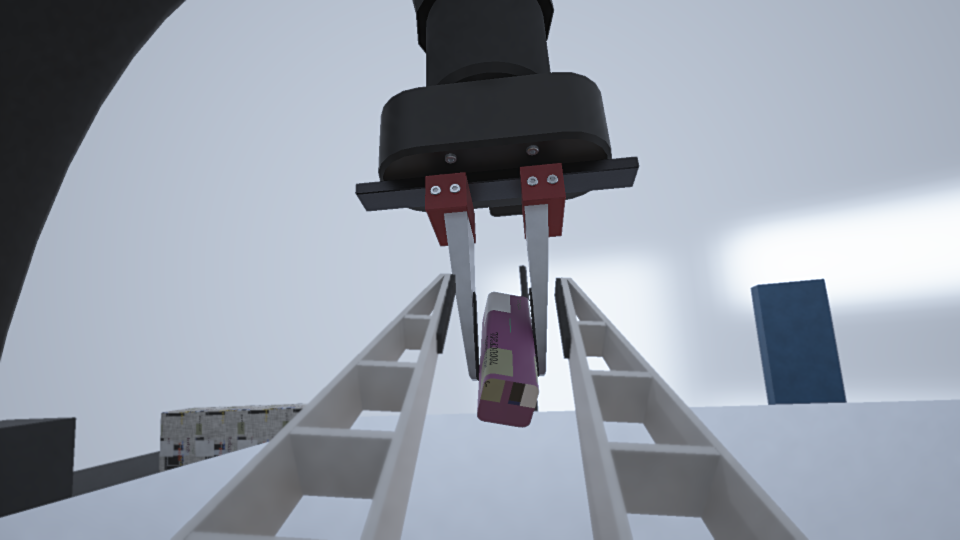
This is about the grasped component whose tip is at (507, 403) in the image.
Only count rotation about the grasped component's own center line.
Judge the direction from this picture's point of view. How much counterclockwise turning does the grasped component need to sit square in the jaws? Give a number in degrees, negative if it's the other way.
16
